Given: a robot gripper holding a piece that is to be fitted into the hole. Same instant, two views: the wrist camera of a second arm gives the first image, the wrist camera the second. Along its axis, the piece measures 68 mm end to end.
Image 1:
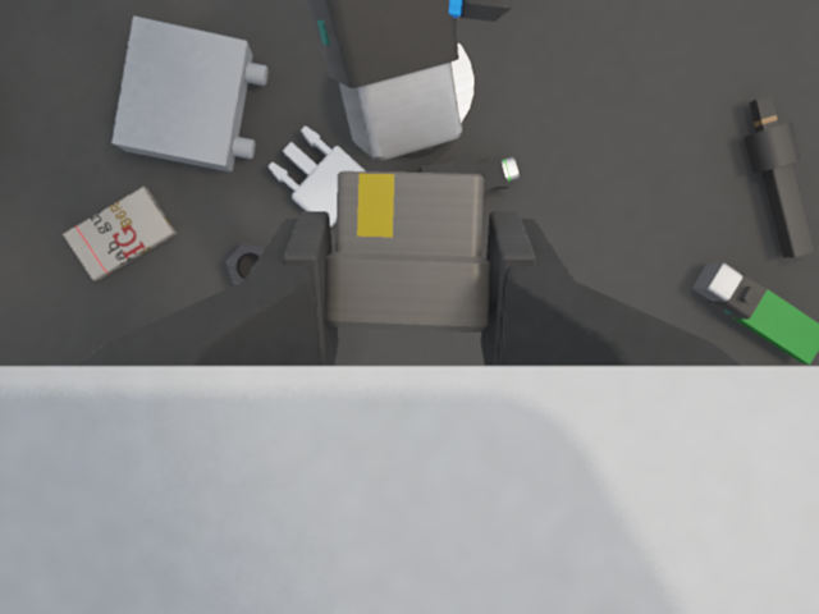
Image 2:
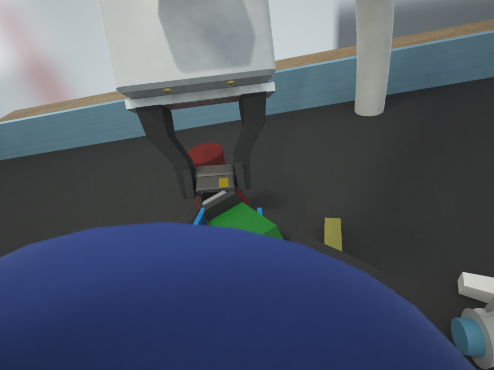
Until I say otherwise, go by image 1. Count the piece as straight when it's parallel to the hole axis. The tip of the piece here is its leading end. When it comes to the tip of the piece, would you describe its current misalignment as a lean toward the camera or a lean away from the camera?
Away
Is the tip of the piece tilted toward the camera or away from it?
away
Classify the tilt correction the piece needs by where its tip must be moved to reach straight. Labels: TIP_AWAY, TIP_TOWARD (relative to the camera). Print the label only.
TIP_TOWARD
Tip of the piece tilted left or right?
Right
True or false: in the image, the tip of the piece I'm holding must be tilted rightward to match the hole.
False
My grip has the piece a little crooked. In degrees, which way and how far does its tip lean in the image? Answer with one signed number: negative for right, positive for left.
-13°
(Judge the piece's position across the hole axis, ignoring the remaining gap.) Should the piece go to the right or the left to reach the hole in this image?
The right
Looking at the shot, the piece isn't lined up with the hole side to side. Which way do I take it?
Right
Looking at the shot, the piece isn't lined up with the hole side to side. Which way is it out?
Left
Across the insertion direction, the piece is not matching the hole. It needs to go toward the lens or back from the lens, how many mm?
Back from the lens, 2.3 mm.
